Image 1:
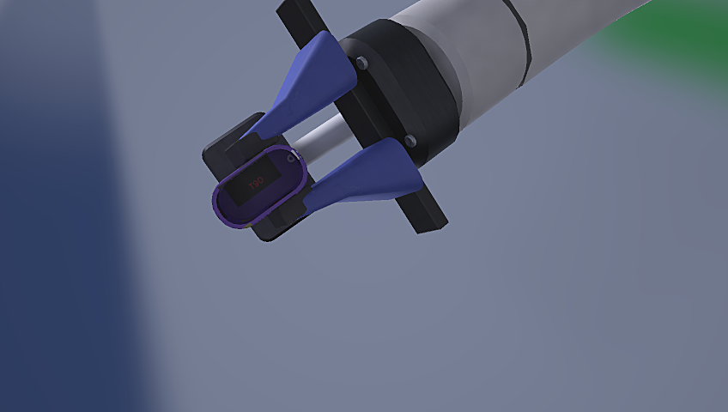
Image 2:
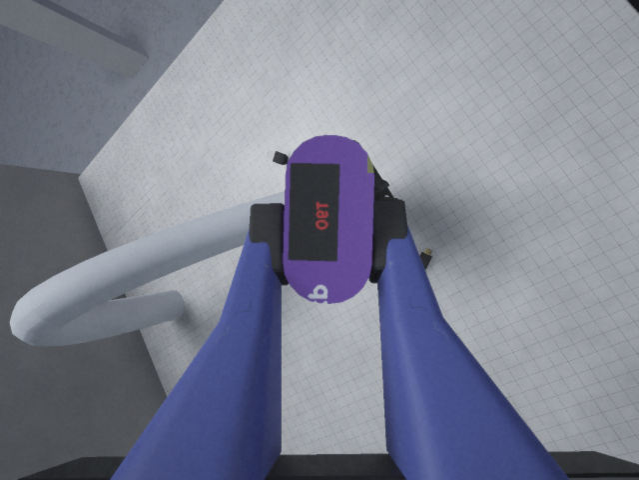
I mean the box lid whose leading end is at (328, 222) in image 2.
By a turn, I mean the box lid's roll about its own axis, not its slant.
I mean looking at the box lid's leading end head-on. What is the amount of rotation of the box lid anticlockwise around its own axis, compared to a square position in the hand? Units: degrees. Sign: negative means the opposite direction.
3
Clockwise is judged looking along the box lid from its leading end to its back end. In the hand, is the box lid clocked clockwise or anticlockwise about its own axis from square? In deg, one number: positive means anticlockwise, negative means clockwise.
3
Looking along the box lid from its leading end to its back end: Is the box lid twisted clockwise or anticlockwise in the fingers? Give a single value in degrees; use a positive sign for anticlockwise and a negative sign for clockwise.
3
